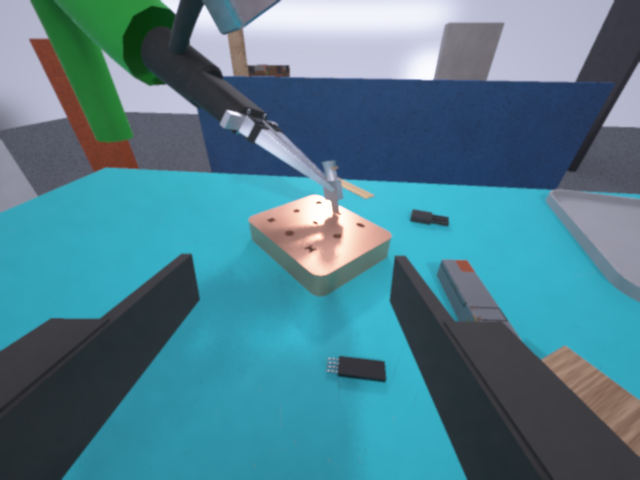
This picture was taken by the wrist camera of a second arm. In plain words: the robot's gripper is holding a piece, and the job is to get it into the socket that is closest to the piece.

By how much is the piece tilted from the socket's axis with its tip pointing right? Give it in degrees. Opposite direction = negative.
11
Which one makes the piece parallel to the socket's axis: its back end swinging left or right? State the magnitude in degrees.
11 degrees right
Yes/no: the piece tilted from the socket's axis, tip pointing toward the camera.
Yes
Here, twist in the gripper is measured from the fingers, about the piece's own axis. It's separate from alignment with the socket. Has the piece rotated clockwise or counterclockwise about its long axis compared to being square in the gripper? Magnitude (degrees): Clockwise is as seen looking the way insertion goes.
Can't tell exactly from this view: probably between 63 degrees clockwise and 1 degree clockwise. I'd look again from closer, or from another side.
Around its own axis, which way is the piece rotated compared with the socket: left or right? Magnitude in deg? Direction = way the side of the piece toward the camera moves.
Can't tell exactly from this view: somewhere between 19 degrees left and 43 degrees right. I'd look again from closer, or from another side.
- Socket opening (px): [338, 213]
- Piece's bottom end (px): [335, 212]
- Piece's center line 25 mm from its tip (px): [332, 188]
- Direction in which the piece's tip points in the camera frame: [0.15, 0.95, 0.28]
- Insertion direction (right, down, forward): [-0.01, 0.83, 0.56]
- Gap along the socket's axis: 1.5 mm
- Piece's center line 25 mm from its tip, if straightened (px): [336, 189]
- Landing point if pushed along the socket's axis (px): [335, 213]
